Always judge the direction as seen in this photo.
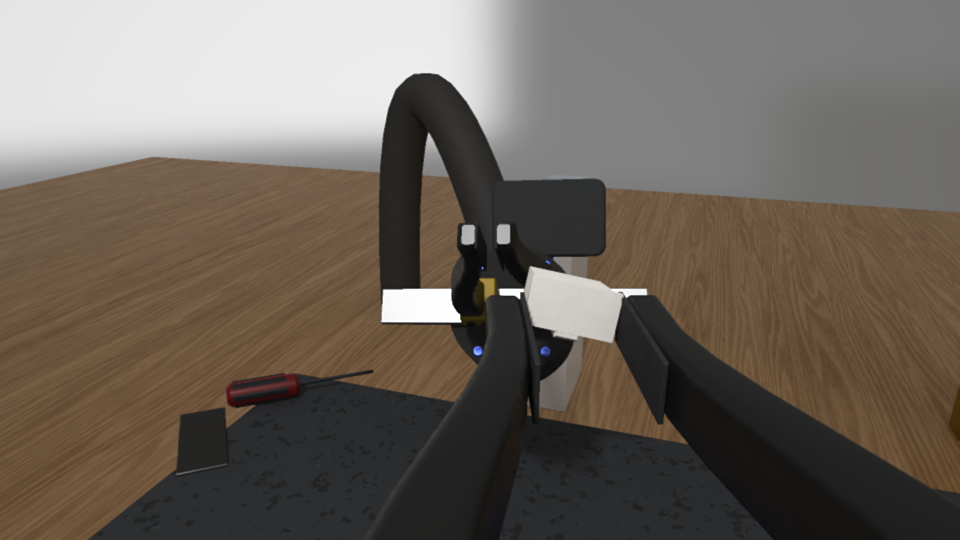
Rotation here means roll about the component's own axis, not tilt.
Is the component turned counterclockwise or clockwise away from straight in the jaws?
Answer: Clockwise
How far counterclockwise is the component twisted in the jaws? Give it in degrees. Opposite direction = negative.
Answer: -12
